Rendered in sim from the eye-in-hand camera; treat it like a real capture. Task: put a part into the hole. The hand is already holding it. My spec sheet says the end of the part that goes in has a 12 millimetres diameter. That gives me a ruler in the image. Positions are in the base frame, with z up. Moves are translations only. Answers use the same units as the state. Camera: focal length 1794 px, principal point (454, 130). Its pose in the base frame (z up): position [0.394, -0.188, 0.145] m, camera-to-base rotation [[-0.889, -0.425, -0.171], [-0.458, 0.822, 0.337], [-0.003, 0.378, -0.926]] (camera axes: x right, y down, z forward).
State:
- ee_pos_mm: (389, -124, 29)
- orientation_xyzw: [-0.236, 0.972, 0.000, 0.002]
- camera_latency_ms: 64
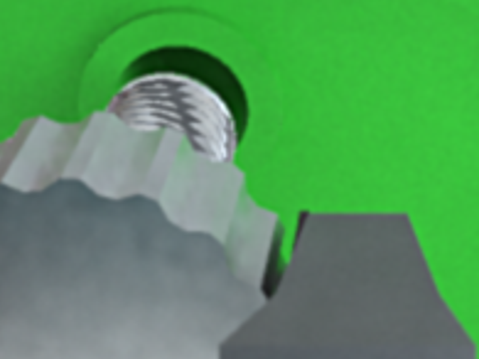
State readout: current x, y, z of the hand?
(389, -124, 29)
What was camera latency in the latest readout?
64 ms
